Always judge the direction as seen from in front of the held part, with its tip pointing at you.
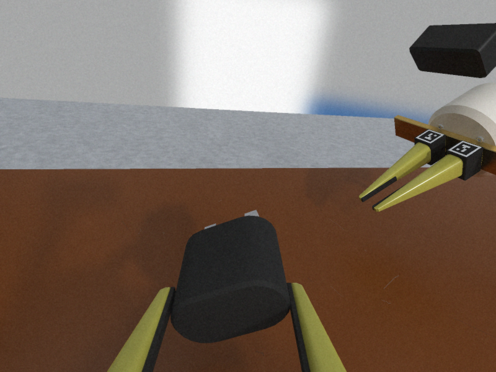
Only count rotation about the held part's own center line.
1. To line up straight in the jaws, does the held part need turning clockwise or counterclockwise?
Counterclockwise
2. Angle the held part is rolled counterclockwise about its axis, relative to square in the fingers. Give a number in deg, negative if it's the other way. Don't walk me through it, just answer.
-18.9
